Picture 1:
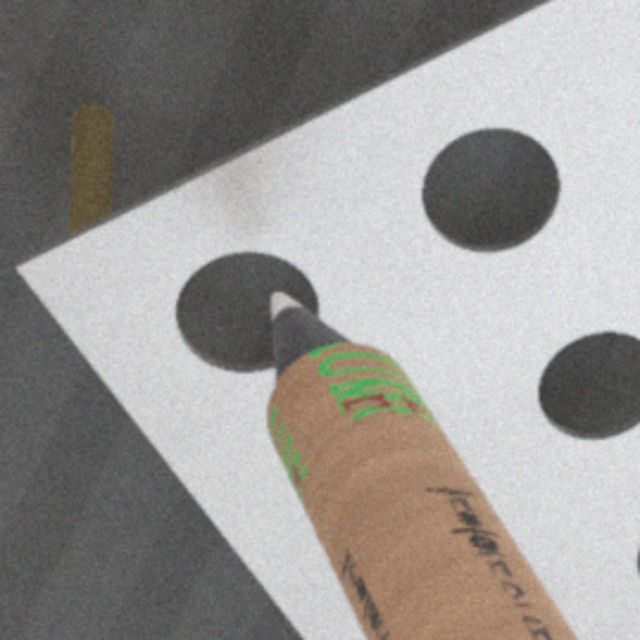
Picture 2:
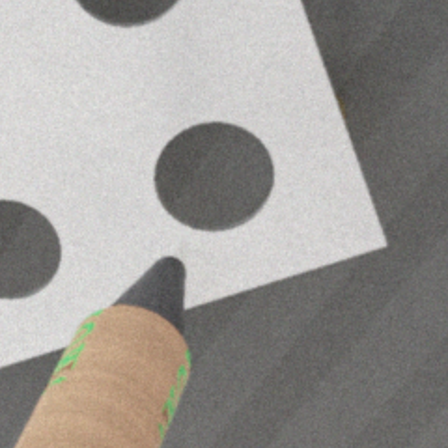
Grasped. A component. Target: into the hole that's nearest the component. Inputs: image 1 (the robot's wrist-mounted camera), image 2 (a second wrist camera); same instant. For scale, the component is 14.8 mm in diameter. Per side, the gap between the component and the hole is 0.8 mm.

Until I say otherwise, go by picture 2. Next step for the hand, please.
Tilt the component's rear end 9° right and 5° closer to the camera, pivoting on its leading end. Shift the component 3 mm right and 6 mm closer to the camera. Then guide it straight in.
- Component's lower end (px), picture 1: [278, 298]
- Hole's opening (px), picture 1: [248, 313]
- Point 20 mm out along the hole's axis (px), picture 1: [259, 405]
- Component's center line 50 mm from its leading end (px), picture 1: [400, 516]
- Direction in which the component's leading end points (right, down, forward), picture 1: [-0.43, -0.43, 0.80]
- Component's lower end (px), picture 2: [181, 244]
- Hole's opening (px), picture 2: [213, 178]
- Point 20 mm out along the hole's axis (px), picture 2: [206, 240]
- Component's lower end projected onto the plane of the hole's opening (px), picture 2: [185, 218]
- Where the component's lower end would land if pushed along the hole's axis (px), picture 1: [273, 263]
